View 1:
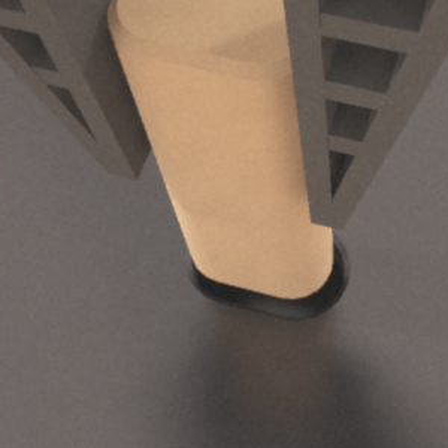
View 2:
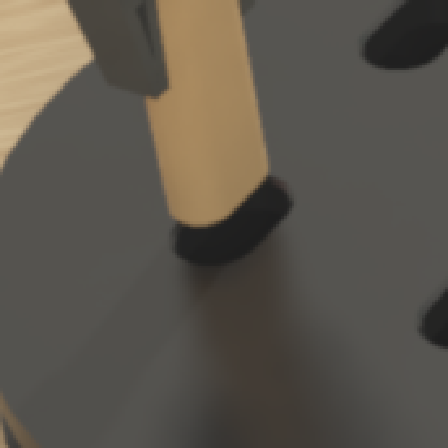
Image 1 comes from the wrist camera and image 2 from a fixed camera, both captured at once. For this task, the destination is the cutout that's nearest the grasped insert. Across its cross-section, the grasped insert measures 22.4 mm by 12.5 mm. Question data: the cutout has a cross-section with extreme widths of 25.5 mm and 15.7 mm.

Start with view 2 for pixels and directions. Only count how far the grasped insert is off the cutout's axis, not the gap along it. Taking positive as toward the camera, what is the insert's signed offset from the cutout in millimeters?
-1.0 mm
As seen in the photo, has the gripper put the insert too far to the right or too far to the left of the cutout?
It has put it too far to the left.
